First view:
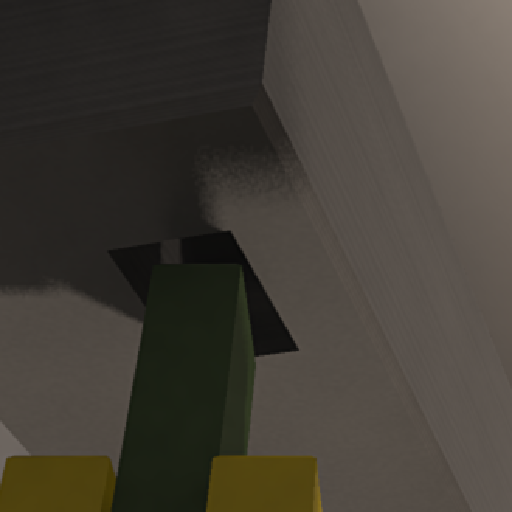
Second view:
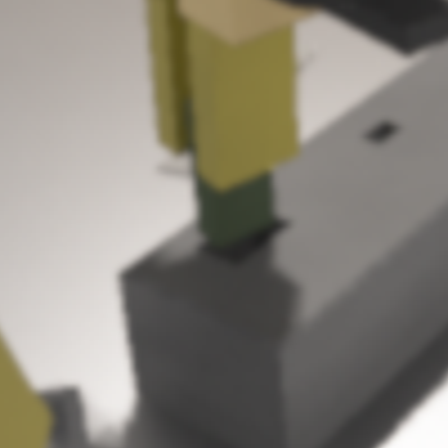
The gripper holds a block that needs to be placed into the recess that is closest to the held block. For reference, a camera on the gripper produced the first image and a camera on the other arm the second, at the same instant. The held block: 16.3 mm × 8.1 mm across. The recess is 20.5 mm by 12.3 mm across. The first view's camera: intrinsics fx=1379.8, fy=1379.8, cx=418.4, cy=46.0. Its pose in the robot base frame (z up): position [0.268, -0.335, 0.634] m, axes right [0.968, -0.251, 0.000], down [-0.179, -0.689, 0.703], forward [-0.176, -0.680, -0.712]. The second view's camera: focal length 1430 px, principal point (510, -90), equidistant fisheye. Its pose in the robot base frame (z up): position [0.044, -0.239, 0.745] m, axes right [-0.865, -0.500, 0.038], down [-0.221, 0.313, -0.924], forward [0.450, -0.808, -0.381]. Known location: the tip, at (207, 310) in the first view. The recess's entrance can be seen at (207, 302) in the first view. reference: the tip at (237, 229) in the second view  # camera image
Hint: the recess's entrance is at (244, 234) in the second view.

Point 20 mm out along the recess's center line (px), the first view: (182, 493)
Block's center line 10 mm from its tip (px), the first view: (195, 401)
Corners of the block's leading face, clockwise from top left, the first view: (164, 263), (234, 263), (247, 353), (183, 353)
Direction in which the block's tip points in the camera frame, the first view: [0.00, -0.70, 0.72]
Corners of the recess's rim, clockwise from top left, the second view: (194, 247), (252, 205), (293, 222), (237, 266)
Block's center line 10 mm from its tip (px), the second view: (234, 192)
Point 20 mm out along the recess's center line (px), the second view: (239, 160)
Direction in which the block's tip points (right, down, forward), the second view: [-0.03, 0.92, 0.39]
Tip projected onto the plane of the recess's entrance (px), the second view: (237, 236)
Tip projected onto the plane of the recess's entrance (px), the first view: (210, 292)

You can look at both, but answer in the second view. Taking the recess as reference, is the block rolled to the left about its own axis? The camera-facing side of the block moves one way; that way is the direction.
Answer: Yes

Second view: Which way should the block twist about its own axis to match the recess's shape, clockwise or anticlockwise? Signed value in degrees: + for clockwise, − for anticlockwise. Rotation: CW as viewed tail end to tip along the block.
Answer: -15

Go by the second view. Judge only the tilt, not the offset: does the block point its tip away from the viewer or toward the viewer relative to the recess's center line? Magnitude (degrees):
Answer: 0°

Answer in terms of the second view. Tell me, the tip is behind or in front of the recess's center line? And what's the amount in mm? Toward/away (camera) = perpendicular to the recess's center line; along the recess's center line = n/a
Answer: 1 mm in front
